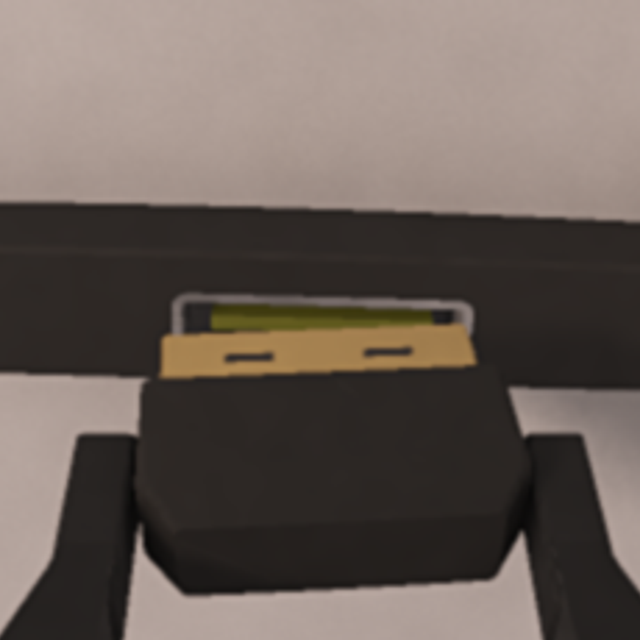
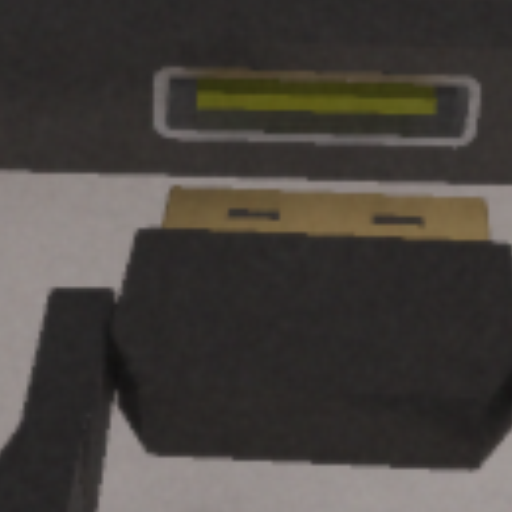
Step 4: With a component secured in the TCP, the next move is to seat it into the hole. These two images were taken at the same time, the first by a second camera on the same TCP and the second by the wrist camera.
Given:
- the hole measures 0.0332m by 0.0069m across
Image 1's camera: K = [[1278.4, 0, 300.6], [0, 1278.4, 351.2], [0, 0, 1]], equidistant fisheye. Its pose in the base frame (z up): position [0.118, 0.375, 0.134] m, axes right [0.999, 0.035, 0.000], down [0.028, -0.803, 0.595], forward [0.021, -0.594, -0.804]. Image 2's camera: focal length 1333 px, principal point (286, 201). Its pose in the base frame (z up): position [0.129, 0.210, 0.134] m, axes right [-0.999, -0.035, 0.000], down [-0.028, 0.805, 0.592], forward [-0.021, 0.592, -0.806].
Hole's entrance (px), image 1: (322, 329)
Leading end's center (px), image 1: (315, 353)
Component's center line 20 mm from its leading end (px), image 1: (331, 478)
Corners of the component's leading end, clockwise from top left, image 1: (161, 334), (467, 322), (462, 370), (165, 382)
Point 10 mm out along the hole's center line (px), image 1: (323, 381)
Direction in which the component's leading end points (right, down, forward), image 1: [-0.07, -0.60, 0.80]
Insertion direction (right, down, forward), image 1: [0.00, -0.59, 0.80]
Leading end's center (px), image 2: (326, 215)
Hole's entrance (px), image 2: (316, 107)
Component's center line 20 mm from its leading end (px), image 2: (317, 345)
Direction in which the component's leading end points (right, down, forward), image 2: [0.07, -0.59, 0.81]
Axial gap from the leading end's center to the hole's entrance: 12.2 mm
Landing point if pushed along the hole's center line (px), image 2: (324, 149)
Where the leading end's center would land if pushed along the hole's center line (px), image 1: (314, 290)
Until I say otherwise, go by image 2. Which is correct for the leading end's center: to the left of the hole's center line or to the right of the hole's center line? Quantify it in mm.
0.7 mm right
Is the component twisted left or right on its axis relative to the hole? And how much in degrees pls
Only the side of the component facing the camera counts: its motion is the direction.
2 degrees left
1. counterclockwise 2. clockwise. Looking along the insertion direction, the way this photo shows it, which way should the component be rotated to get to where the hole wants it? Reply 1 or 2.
2
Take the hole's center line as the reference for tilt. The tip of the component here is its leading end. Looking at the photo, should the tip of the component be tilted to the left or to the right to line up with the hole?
To the left.
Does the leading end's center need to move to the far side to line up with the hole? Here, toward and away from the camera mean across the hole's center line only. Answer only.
No
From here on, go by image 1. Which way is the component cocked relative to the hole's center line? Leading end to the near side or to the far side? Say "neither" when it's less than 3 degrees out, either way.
neither
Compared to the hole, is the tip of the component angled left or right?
Left.
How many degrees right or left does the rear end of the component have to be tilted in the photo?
4° left.
